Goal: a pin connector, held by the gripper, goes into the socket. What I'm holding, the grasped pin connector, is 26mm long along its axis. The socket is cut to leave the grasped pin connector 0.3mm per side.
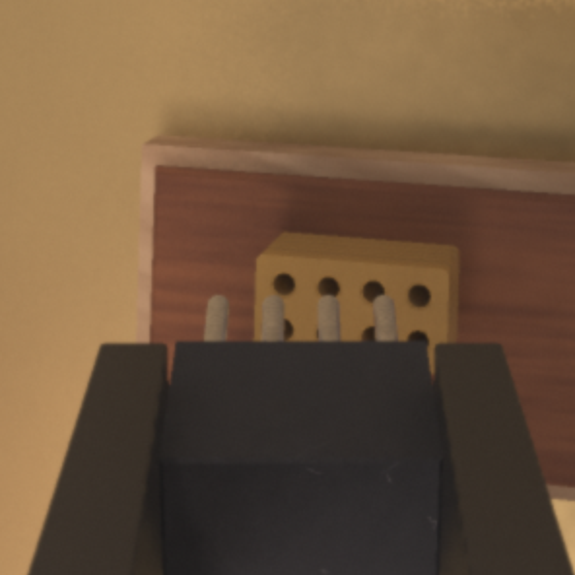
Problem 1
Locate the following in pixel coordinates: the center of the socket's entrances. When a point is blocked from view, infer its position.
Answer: [349, 313]

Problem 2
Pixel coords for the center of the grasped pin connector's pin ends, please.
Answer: [301, 328]

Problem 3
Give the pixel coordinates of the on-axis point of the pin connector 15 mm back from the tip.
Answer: [301, 430]

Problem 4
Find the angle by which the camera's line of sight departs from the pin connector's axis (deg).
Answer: 32.6

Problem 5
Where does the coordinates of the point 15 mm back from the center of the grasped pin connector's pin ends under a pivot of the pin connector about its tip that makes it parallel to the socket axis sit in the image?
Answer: [263, 380]

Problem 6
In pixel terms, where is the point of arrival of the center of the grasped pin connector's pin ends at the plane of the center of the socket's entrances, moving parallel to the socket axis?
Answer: [352, 258]

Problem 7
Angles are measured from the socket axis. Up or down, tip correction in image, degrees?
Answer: Down 16.4°

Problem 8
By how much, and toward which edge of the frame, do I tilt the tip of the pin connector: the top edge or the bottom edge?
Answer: 16.4° toward the bottom edge

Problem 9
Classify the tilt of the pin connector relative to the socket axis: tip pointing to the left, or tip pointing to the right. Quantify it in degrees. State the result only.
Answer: 11.5° left

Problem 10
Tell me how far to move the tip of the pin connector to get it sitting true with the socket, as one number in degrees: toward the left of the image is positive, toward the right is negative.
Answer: -11.5°

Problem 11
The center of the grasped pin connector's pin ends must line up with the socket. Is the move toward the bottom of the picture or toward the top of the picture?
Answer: Down

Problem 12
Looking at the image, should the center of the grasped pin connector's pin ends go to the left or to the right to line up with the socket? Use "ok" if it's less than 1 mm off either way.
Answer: ok
